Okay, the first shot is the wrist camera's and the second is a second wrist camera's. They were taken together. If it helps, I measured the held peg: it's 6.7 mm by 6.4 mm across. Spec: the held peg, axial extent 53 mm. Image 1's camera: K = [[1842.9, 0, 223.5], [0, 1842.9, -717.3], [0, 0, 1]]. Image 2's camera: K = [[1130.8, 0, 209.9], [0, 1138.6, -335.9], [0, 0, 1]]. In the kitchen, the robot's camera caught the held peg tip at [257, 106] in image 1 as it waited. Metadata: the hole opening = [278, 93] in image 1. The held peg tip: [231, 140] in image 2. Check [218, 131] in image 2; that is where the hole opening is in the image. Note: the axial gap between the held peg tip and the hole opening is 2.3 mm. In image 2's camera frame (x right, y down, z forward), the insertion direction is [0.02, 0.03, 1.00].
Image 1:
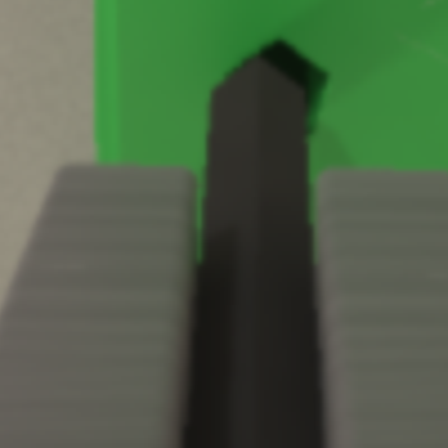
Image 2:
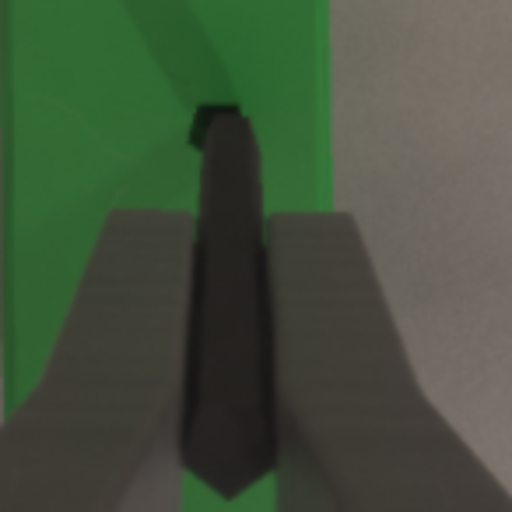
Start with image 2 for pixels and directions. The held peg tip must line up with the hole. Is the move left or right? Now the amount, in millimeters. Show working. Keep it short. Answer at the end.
Tip at [231, 140], hole at [218, 131]
Gap along the axis ≈ 2.3 mm
Pushed straight in, it lands at [231, 132]
Its miss has a component of 12.8 px right
Scale that way ≈ 8.55 px/mm
Offset = 12.8 / 8.55 = 1.5 mm
Answer: Left, 1.5 mm

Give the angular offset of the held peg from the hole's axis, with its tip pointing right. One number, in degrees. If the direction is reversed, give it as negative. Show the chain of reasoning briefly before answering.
Tip at [231, 140]
50 mm back along its center line: [229, 421]
If it were straight, that would be at [229, 416]
The difference has a component of 0.1 px left
At about 14.15 px/mm, that's 0.1 / 14.15 = 0.0 mm
Its tail end leans asin(0.0 / 50) = 0° that way
Answer: 0
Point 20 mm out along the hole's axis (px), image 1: [281, 233]
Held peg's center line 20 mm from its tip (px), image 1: [256, 248]
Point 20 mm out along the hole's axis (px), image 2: [215, 208]
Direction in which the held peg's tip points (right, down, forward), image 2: [0.02, 0.02, 1.00]
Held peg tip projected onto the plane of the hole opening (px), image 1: [257, 92]

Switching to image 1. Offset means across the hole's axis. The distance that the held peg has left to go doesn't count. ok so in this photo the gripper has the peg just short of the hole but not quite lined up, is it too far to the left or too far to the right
too far to the left

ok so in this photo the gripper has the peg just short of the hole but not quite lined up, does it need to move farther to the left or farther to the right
farther to the right
